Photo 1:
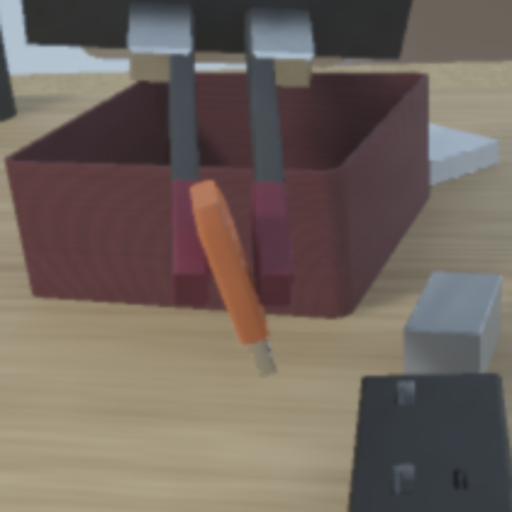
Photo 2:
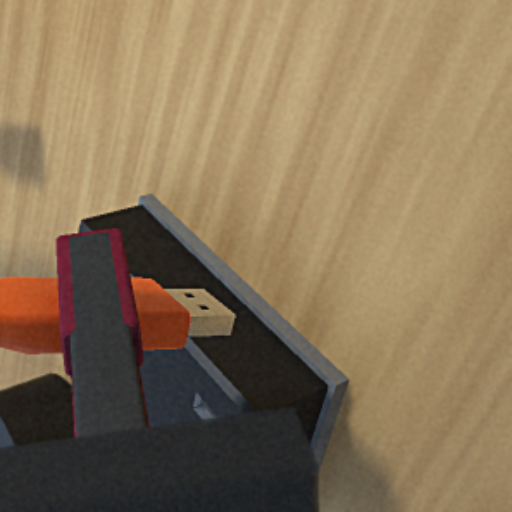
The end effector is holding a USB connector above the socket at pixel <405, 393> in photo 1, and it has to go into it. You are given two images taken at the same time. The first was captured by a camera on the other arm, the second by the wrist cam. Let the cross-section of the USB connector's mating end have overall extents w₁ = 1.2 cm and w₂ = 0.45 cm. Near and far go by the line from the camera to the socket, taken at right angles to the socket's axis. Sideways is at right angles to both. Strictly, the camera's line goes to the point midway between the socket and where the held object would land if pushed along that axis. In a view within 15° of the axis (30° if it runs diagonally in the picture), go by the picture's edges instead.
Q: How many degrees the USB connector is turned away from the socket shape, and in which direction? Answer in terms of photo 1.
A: 12° counterclockwise
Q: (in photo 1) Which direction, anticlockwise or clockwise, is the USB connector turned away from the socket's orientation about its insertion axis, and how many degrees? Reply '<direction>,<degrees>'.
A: anticlockwise,12
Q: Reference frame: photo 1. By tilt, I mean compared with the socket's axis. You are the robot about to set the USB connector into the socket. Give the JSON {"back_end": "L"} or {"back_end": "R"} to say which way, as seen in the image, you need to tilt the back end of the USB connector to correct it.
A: {"back_end": "R"}
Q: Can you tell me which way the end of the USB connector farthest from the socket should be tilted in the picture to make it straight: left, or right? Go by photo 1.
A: Right
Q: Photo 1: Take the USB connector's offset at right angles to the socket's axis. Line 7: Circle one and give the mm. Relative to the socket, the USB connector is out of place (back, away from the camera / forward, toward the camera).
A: Back, away from the camera, 5.5 mm
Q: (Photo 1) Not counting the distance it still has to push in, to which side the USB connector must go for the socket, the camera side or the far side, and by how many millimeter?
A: To the camera side, 5.5 mm.
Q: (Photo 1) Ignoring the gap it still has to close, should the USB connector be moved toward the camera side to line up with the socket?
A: Yes
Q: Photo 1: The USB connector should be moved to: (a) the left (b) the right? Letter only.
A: b
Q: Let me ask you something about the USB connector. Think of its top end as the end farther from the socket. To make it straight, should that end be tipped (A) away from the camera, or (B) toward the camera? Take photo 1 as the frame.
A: A
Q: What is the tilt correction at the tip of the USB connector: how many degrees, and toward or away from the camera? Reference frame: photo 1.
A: 8° toward the camera
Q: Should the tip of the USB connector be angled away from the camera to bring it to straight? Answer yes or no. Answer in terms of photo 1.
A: no
